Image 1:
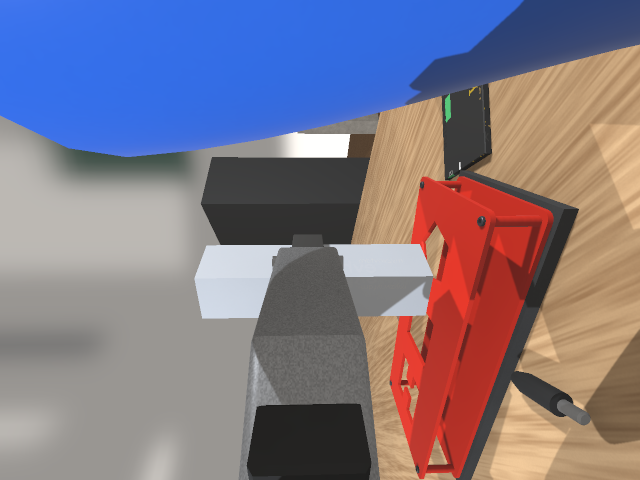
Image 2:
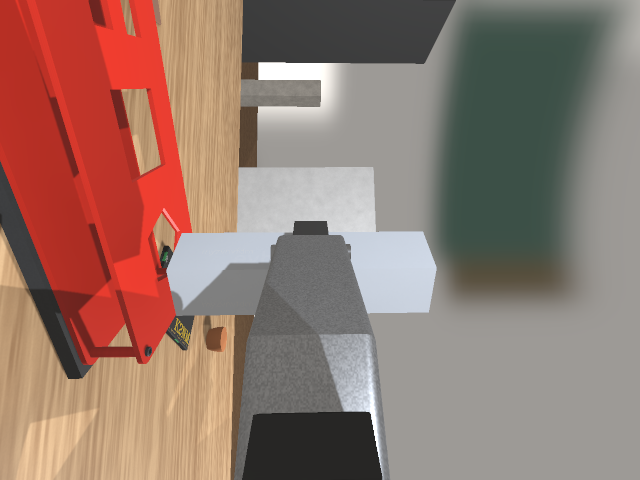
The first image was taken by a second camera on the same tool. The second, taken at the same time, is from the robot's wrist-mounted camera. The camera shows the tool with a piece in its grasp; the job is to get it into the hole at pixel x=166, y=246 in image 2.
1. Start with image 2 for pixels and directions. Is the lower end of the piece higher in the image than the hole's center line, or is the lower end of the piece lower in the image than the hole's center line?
lower
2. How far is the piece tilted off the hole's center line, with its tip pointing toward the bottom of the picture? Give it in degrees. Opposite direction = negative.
0.0
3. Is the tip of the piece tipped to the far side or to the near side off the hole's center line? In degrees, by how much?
0.0°
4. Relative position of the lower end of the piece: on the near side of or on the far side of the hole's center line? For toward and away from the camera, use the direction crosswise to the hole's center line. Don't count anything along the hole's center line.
near side
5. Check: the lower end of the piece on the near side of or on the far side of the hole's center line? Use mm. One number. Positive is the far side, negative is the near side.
-27.5
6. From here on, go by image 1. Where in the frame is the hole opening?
[433, 254]
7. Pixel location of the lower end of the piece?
[418, 280]
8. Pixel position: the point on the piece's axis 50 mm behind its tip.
[324, 280]
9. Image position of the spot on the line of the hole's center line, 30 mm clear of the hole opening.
[386, 254]
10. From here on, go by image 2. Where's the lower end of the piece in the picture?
[184, 274]
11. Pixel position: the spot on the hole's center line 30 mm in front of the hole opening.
[221, 245]
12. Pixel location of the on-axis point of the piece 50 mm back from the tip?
[291, 273]
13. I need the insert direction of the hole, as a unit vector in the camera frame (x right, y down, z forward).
[-1.00, 0.01, -0.03]
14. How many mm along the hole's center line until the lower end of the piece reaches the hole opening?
20.3 mm
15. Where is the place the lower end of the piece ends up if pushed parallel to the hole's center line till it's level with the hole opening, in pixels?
[139, 275]
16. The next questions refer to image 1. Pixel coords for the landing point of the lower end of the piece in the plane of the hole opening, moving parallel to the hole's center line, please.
[455, 279]
